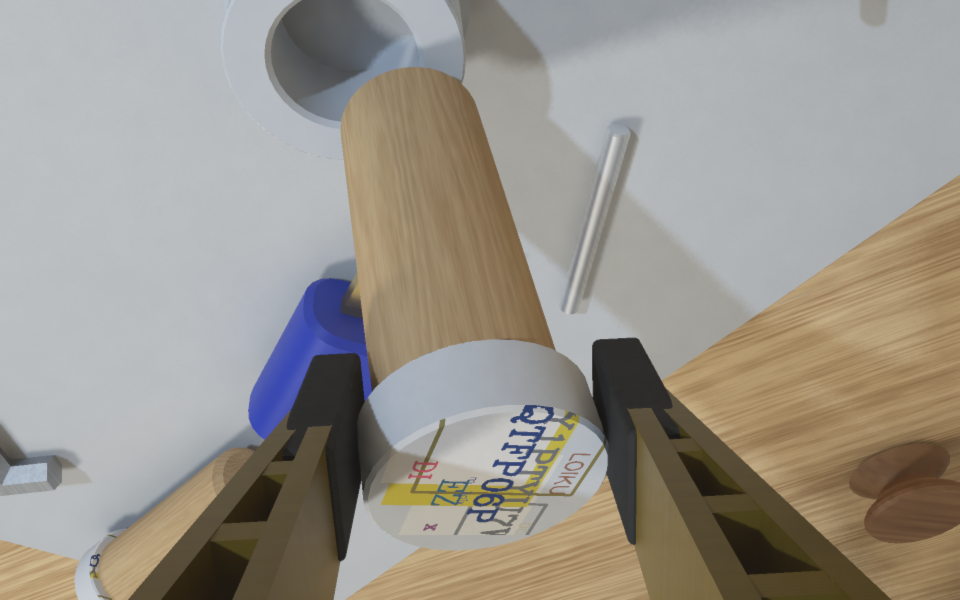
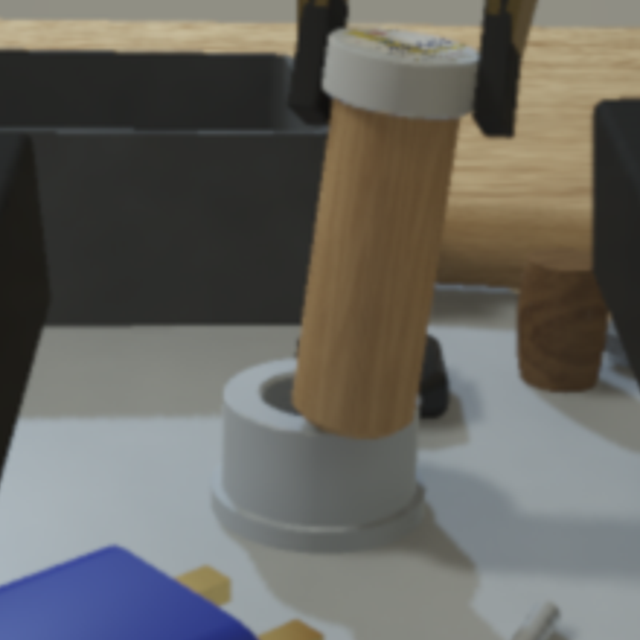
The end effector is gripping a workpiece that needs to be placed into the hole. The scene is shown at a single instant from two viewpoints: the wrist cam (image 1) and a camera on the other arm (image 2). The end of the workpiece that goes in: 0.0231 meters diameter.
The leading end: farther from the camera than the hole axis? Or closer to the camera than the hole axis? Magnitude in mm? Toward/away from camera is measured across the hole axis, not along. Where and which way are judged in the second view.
Closer, 13.2 mm

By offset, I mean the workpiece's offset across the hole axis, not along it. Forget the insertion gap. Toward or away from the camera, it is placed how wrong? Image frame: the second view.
Too much toward the camera

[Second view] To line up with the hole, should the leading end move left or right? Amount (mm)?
Left, 5.8 mm

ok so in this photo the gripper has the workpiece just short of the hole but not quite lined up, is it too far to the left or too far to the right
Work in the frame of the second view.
too far to the right

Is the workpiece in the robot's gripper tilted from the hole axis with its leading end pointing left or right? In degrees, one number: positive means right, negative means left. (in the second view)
-6

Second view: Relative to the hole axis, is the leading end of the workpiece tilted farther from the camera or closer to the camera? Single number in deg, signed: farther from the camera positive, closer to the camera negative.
2

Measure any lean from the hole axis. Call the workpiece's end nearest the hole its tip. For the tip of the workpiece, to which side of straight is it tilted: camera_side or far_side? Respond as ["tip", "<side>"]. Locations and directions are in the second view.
["tip", "far_side"]
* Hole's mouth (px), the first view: (345, 63)
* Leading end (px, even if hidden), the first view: (409, 122)
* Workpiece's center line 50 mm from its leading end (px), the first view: (458, 343)
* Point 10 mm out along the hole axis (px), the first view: (343, 97)
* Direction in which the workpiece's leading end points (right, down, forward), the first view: [-0.18, -0.70, 0.69]
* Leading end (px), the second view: (351, 415)
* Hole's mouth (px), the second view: (321, 393)
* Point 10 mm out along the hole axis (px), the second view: (323, 344)
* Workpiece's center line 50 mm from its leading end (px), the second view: (389, 160)
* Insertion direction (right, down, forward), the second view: [-0.04, 0.99, 0.16]
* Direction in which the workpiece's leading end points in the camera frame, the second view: [-0.13, 0.97, 0.19]
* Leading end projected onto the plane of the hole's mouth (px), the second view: (351, 421)
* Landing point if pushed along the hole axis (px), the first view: (409, 118)
